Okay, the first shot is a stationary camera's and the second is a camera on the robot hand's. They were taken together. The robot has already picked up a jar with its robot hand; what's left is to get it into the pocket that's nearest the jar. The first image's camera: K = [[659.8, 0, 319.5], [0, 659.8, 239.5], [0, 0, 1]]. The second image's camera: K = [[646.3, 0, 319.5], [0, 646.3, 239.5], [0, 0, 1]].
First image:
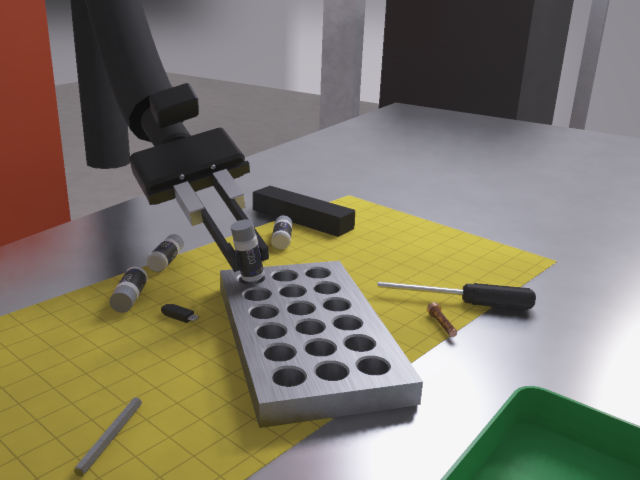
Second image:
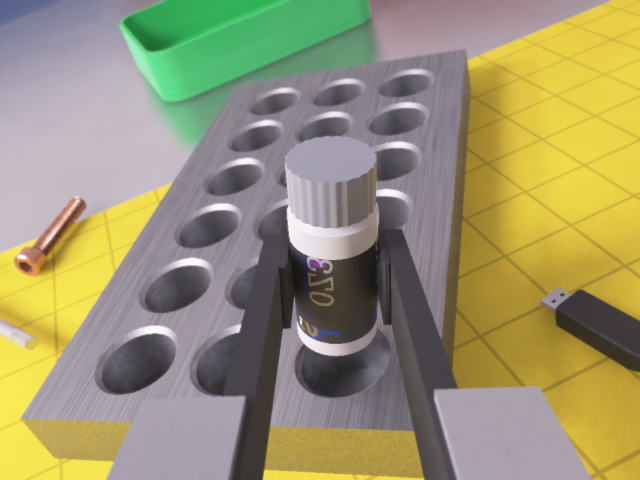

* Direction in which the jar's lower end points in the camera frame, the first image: [0.15, 0.87, 0.47]
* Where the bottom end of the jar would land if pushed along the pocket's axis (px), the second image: (340, 341)
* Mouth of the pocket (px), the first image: (250, 278)
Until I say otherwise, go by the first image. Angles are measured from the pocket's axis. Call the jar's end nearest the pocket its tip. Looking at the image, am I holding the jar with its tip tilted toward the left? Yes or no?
No
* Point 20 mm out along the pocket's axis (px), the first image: (250, 258)
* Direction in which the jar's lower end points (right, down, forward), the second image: [0.04, 0.79, 0.61]
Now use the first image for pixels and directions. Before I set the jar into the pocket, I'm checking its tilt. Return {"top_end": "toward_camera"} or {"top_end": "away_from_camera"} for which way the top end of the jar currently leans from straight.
{"top_end": "toward_camera"}
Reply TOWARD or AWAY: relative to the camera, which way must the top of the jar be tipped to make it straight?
AWAY
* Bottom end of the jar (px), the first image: (253, 276)
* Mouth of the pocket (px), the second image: (342, 357)
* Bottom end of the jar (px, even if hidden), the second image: (337, 331)
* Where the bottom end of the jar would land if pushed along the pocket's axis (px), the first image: (253, 280)
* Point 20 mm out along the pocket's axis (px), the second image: (324, 306)
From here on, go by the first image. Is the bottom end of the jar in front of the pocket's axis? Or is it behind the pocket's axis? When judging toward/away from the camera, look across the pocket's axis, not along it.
In front
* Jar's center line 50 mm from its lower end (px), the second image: (331, 177)
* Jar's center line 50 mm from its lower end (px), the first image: (242, 229)
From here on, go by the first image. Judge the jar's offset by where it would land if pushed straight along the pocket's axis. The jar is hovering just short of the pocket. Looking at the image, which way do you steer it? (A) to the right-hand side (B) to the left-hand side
B
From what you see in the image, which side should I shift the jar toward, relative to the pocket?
The left
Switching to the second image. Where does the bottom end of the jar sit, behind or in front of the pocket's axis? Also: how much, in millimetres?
Behind, 6.0 mm
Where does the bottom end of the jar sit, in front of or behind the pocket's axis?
Behind
